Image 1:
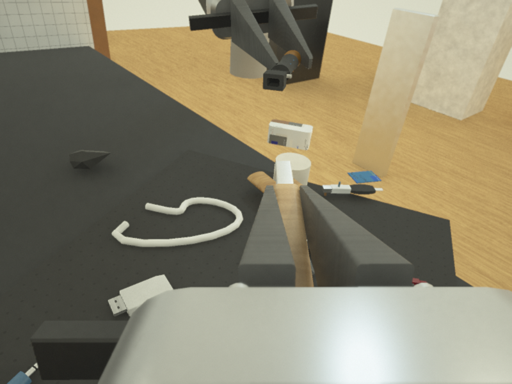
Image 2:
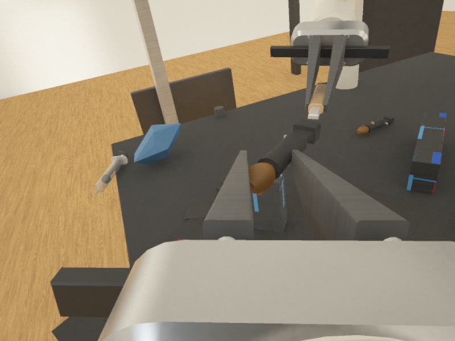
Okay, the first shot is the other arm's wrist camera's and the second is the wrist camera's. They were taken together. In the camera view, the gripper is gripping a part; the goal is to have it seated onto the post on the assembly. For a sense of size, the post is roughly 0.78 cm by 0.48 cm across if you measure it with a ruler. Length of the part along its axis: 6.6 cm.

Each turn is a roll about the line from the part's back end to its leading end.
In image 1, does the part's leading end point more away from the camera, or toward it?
Toward
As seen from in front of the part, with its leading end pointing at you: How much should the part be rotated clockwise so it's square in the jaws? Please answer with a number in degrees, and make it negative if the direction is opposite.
-4
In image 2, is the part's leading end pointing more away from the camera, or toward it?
Away
